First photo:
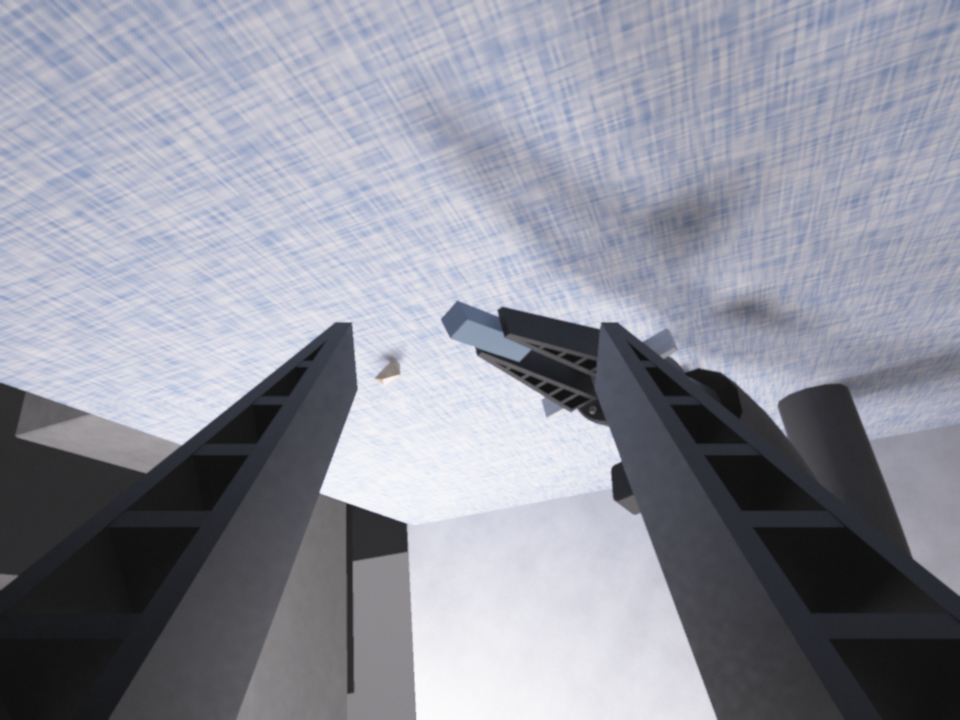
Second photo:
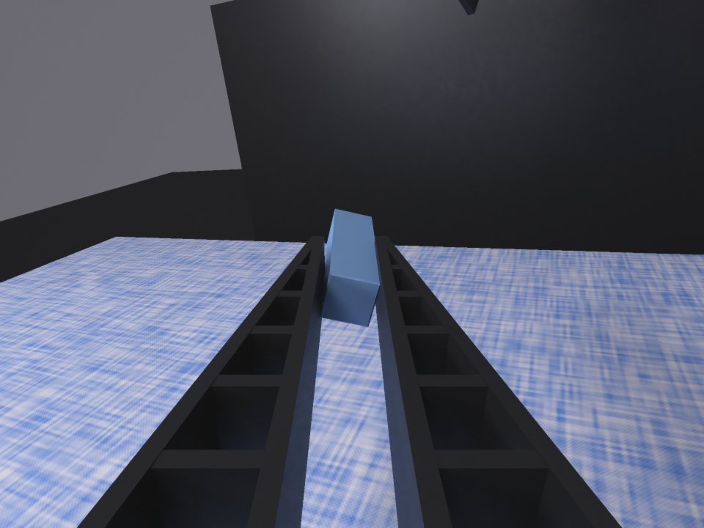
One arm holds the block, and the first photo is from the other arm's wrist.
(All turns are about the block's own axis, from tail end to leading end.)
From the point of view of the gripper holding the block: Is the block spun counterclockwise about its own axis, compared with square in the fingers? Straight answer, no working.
No
